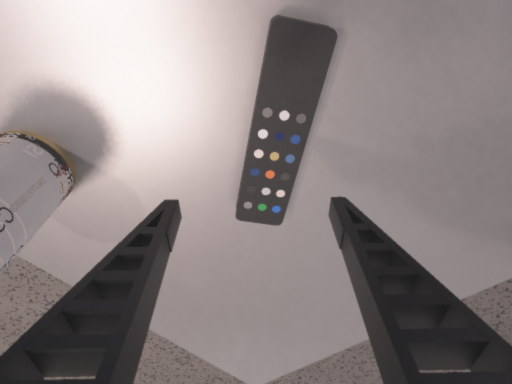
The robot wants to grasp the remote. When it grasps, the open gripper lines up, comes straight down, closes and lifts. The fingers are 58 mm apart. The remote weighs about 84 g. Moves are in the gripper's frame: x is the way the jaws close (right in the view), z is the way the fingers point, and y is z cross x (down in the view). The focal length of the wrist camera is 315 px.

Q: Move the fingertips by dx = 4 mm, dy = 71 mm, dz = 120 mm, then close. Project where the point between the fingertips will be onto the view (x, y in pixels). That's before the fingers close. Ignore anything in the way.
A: (259, 189)

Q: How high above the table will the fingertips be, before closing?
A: 8 mm

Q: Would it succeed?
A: Yes.

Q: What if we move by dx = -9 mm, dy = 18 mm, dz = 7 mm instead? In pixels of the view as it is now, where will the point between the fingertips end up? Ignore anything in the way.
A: (234, 231)

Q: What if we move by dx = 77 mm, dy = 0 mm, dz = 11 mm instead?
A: (438, 188)

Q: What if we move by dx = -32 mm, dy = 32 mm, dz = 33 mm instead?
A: (195, 219)

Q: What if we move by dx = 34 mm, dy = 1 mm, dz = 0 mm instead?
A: (342, 208)
